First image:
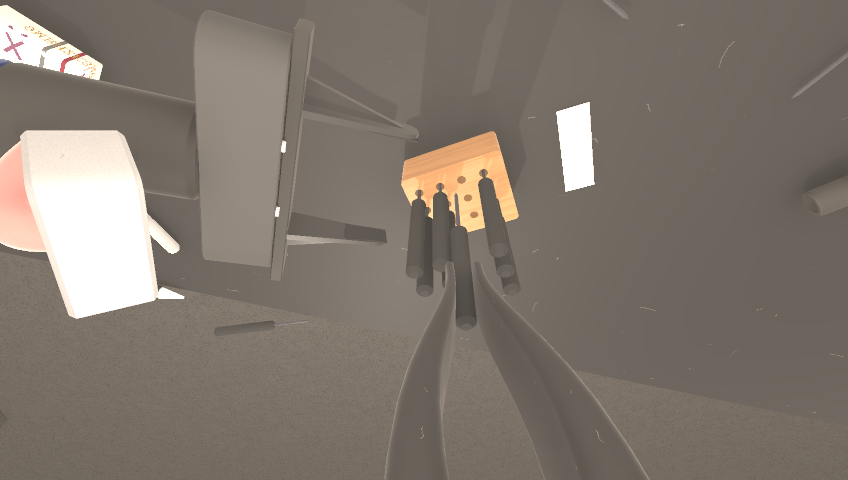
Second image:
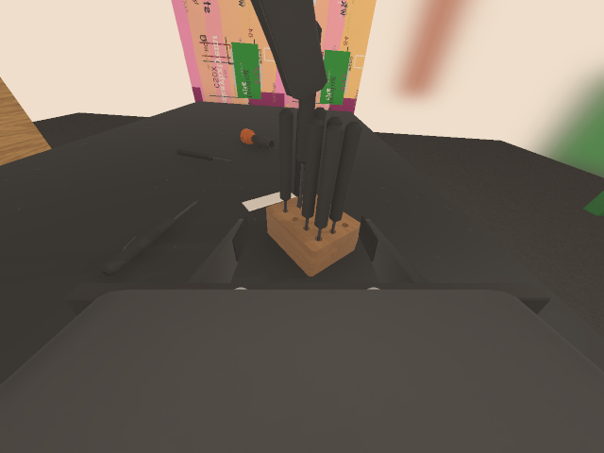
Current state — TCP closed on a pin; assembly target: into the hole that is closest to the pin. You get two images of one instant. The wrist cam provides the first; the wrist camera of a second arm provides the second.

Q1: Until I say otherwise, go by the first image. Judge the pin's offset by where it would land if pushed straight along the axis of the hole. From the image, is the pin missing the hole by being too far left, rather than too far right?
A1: Yes
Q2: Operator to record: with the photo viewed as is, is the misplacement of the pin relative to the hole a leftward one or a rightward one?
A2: Leftward
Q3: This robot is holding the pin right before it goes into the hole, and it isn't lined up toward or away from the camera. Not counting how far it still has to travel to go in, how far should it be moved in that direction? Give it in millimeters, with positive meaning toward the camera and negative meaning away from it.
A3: +1.5 mm
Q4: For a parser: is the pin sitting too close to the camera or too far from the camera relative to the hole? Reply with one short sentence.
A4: It is too far from the camera.
